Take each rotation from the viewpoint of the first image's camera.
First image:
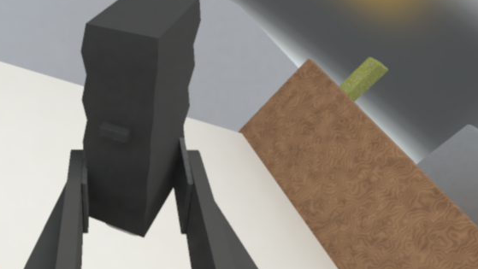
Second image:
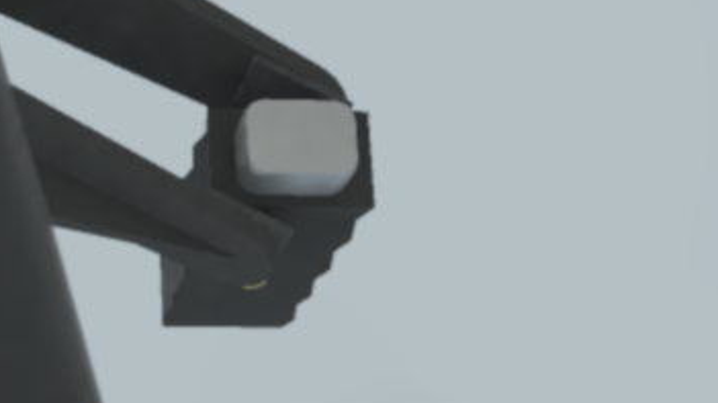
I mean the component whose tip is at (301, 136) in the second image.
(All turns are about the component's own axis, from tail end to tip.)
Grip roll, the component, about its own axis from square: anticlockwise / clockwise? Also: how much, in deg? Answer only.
27° clockwise

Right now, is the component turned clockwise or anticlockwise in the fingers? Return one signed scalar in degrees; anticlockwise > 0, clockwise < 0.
-27
